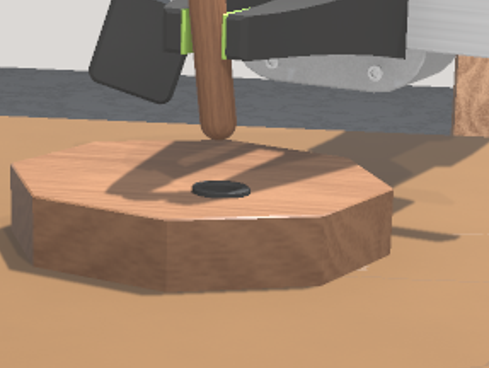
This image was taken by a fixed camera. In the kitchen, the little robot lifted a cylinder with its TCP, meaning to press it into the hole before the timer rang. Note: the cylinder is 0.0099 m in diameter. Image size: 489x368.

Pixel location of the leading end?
(220, 140)
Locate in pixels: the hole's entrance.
(220, 186)
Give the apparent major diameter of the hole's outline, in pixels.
39
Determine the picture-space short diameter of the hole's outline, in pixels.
8
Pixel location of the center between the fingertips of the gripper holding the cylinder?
(203, 34)
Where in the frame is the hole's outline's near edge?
(220, 190)
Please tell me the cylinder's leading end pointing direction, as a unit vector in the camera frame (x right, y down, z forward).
[0.07, 0.97, 0.24]
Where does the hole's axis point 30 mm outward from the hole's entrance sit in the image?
(223, 75)
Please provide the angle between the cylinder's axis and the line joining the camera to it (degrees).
83
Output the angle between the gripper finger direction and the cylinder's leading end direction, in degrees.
90
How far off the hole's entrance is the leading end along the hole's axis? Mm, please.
12.8 mm
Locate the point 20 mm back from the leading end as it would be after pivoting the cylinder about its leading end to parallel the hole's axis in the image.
(221, 65)
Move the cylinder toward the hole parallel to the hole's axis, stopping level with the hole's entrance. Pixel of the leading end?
(218, 187)
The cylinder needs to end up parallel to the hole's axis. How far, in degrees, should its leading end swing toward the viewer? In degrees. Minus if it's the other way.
-4
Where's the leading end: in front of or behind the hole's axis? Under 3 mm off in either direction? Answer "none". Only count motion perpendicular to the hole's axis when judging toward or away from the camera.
none
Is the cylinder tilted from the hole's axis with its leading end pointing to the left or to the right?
right
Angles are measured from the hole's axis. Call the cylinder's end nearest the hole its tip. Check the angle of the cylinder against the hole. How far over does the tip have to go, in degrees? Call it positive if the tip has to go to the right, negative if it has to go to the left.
-7°
